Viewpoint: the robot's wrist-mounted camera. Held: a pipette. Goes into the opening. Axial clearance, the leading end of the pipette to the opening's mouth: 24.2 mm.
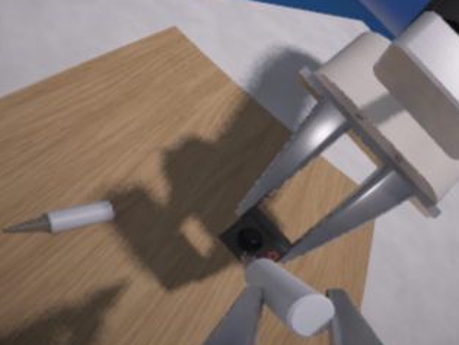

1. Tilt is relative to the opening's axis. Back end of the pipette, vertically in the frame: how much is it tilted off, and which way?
2°, down
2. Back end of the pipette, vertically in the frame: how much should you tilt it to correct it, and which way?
2°, up
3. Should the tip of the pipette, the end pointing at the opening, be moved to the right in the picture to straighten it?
Yes
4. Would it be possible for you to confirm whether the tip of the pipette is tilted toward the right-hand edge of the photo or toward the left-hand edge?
It is tilted toward the left-hand edge.
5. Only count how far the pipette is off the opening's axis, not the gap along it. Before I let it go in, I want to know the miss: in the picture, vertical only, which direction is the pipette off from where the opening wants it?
Down
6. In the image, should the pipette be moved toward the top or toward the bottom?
Top
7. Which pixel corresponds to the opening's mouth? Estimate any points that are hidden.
[249, 240]
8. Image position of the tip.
[242, 256]
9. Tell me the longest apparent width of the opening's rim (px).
28 px
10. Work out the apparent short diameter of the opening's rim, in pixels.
25 px
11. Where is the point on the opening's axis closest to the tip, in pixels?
[243, 248]
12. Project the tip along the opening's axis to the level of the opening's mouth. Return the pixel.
[249, 247]
